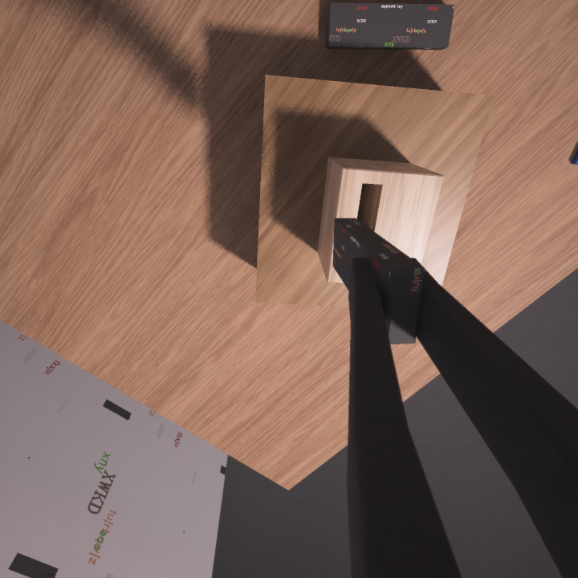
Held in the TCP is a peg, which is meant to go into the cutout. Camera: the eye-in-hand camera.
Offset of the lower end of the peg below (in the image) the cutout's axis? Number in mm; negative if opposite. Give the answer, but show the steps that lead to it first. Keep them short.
Tip at (343, 241), cutout at (368, 208)
Gap along the axis ≈ 18.1 mm
Pushed straight in, it lands at (338, 232)
Its miss has a component of 24.3 px down in the image
Scale that way ≈ 1.66 px/mm
Offset = 24.3 / 1.66 = 14.6 mm
Answer: 14.6

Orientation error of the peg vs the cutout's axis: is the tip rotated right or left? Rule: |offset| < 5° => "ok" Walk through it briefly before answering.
Tip at (343, 241)
50 mm back along its center line: (368, 269)
If it were straight, that would be at (362, 277)
The difference has a component of 4.9 px right
At about 2.28 px/mm, that's 4.9 / 2.28 = 2.1 mm
Its rear end leans asin(2.1 / 50) = 2° that way, so its tip points left
Answer: ok

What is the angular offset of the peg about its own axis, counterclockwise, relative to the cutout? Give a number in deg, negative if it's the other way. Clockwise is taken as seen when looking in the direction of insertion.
4

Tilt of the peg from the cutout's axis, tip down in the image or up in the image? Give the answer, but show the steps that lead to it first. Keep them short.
Tip at (343, 241)
50 mm back along its center line: (368, 269)
If it were straight, that would be at (362, 277)
The difference has a component of 8.2 px up in the image
At about 2.13 px/mm, that's 8.2 / 2.13 = 3.8 mm
Its rear end leans asin(3.8 / 50) = 4° that way, so its tip points down in the image
Answer: down

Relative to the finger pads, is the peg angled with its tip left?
yes

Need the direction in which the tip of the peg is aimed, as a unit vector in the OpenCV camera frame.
[-0.08, -0.35, 0.93]

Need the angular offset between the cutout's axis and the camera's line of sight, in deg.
19

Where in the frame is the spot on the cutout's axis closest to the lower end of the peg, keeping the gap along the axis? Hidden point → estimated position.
(376, 215)
